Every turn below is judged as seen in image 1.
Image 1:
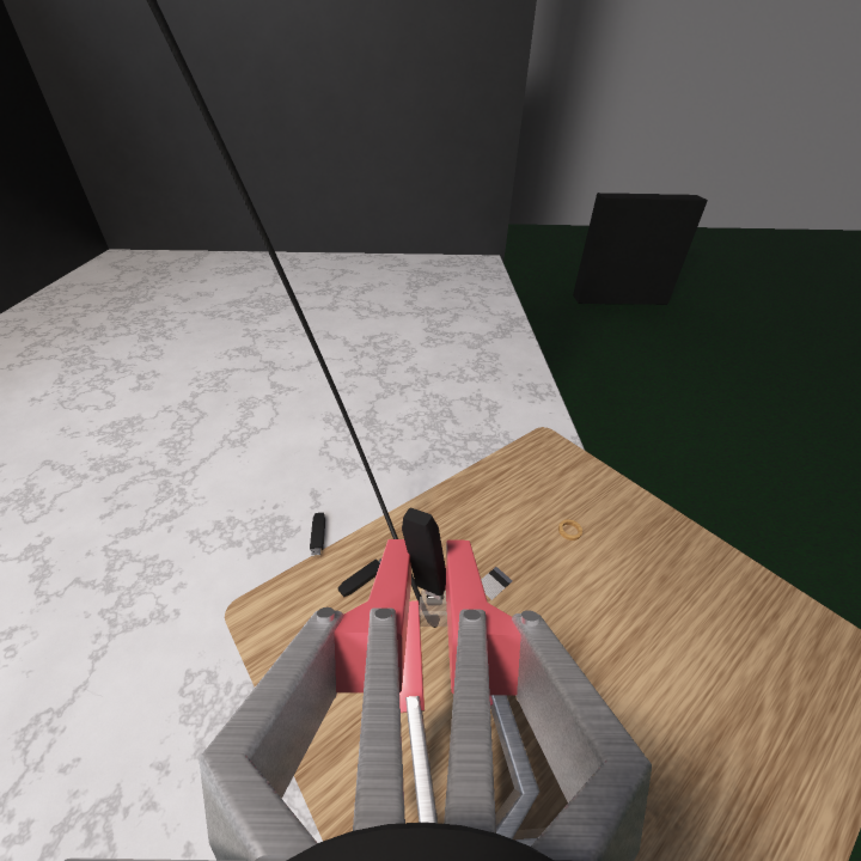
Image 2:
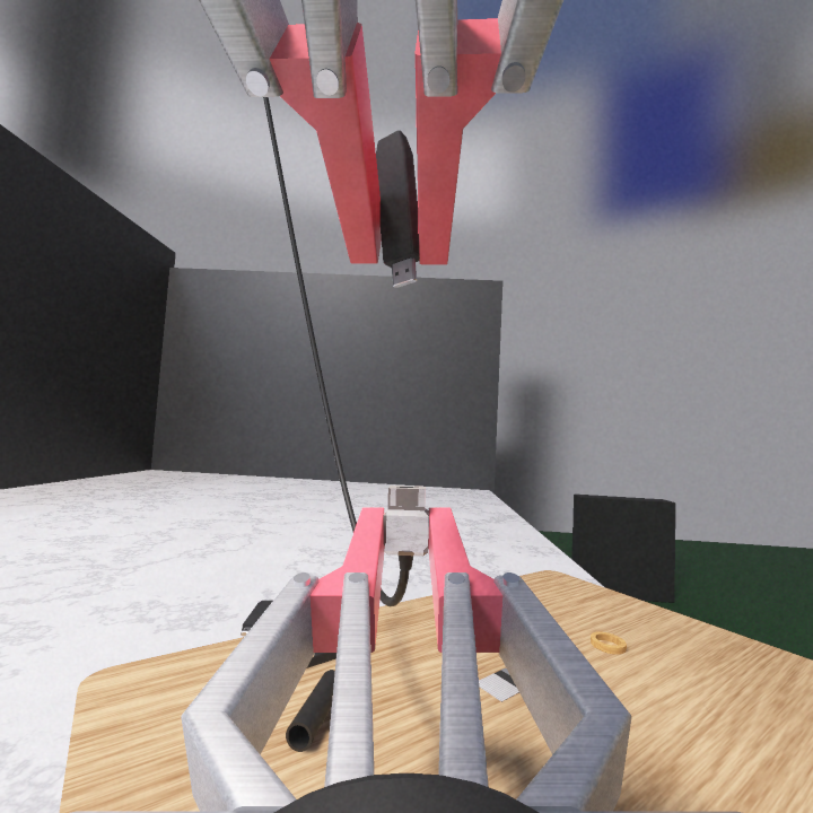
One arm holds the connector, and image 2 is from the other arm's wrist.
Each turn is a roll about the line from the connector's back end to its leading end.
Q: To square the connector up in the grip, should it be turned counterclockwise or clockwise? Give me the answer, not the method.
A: counterclockwise
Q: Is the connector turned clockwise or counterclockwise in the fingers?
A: clockwise
